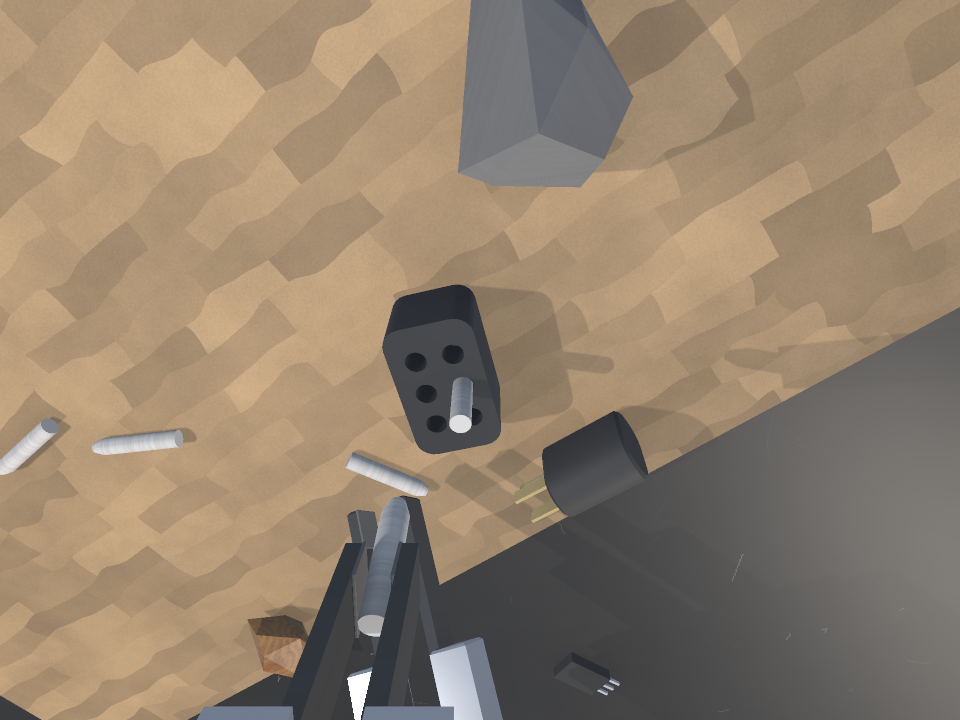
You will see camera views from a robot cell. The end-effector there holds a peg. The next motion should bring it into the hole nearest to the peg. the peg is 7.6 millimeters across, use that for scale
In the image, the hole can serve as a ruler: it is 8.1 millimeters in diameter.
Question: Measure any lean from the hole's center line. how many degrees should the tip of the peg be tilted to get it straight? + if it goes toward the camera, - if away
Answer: -3.7°
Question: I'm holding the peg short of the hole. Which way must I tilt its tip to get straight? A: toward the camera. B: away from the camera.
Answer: B
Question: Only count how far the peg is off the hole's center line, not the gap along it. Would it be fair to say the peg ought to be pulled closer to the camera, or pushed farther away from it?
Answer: pushed
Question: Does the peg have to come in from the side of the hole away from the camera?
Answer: No
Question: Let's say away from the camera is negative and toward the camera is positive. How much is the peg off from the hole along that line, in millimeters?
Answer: +2.3 mm
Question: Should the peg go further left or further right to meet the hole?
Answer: left
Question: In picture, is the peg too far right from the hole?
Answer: Yes
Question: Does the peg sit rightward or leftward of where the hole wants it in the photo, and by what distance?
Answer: Rightward, 2.1 mm
